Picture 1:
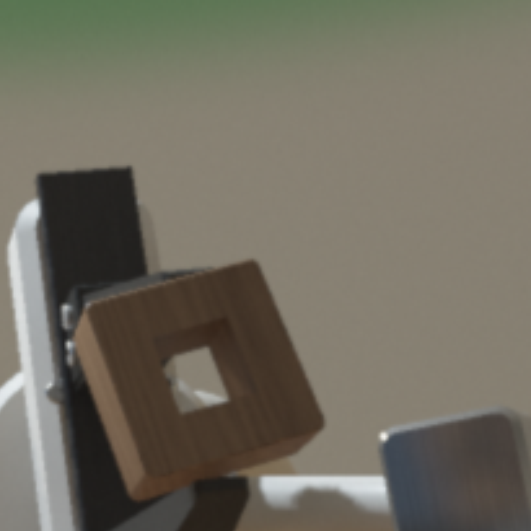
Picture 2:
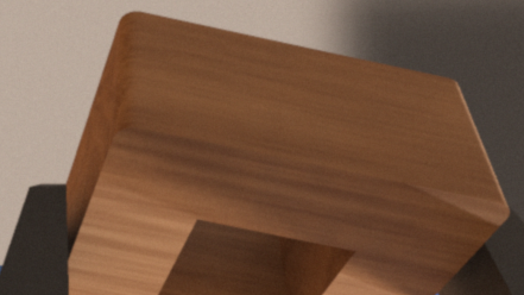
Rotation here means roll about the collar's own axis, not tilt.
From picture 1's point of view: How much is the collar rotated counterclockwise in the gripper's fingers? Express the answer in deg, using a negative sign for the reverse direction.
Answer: 11
